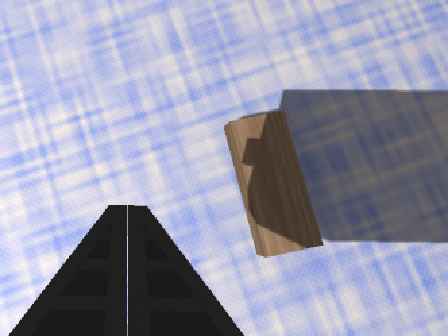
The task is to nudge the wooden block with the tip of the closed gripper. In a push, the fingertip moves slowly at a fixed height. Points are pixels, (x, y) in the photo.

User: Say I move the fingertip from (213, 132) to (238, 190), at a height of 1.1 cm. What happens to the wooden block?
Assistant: It slides along with almost no turn.
